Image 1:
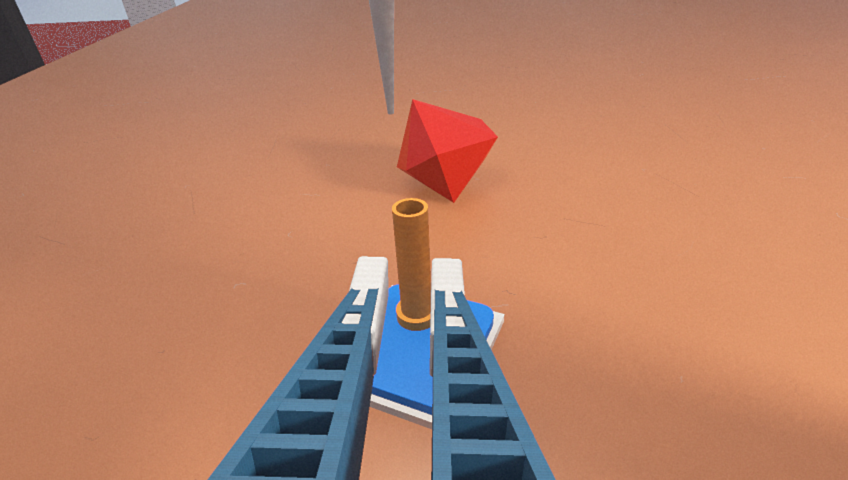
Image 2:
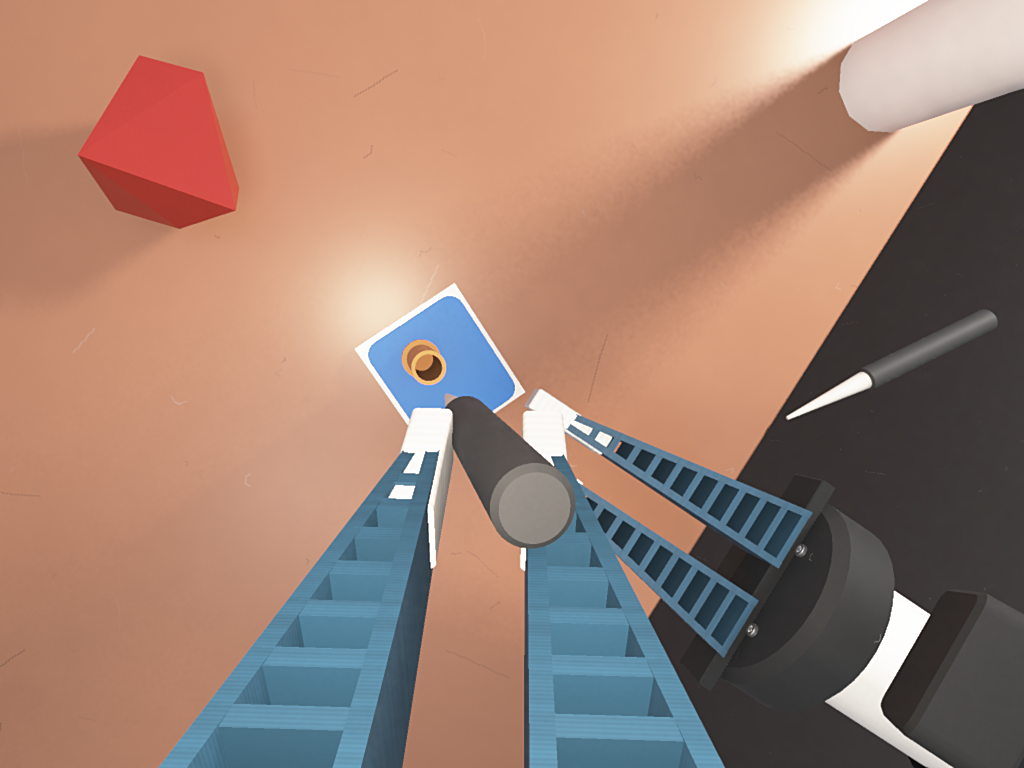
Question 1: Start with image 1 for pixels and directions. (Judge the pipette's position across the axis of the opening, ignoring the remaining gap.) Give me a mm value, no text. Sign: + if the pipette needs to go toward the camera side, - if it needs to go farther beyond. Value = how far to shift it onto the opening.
-5.7
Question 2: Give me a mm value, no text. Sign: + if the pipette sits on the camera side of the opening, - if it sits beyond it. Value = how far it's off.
5.7
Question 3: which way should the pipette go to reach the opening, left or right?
right
